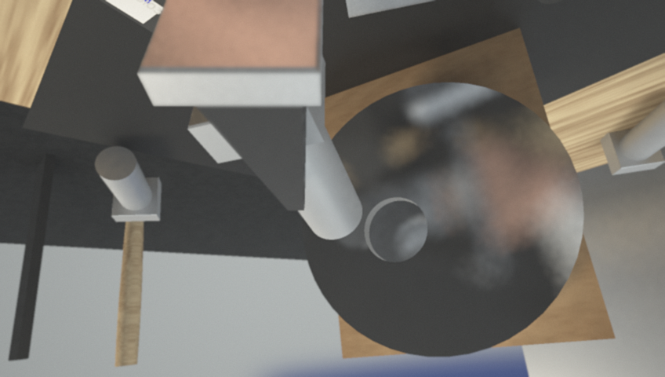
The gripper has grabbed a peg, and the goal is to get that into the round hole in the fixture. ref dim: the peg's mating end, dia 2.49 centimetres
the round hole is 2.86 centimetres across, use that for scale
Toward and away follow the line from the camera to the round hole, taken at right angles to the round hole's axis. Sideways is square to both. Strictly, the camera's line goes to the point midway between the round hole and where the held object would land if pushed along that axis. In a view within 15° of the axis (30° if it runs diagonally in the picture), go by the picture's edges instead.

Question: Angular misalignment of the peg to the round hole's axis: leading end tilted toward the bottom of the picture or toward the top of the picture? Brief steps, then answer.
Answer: Leading end at (335, 214)
30 mm back along its center line: (313, 176)
If it were straight, that would be at (301, 198)
The difference has a component of 24.3 px toward the top of the picture
At about 2.6 px/mm, that's 24.3 / 2.6 = 9.3 mm
Its tail end leans asin(9.3 / 30) = 18° that way, so its leading end points toward the bottom of the picture
Answer: Down
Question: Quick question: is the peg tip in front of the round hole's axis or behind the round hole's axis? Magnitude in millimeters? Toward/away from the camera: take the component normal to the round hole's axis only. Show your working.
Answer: Leading end at (335, 214), round hole at (394, 229)
Gap along the axis ≈ 9.5 mm
Pushed straight in, it lands at (344, 218)
Its miss has a component of 50.2 px away from the viewer
Scale that way ≈ 2.04 px/mm
Offset = 50.2 / 2.04 = 24.6 mm
Answer: Behind, 24.6 mm
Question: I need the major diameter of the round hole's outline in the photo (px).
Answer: 65 px
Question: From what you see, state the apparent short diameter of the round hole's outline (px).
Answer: 62 px
